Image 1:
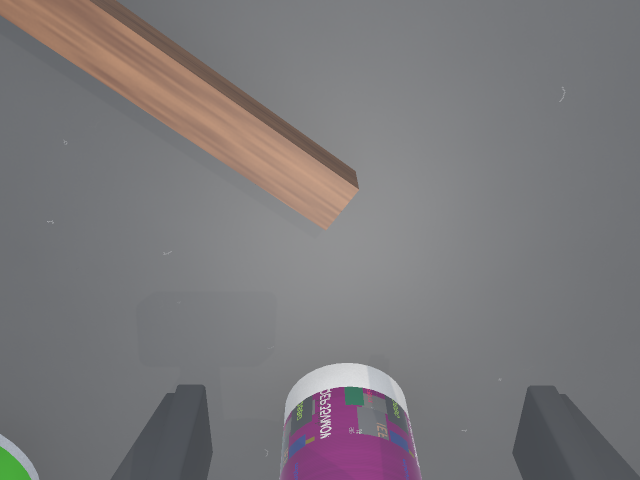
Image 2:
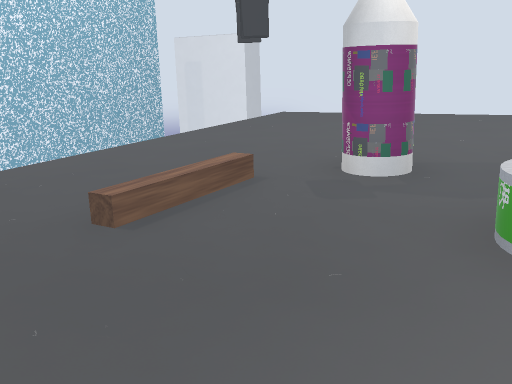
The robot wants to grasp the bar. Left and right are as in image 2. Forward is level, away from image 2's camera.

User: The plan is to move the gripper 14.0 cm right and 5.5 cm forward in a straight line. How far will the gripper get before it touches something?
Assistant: About 6.9 cm
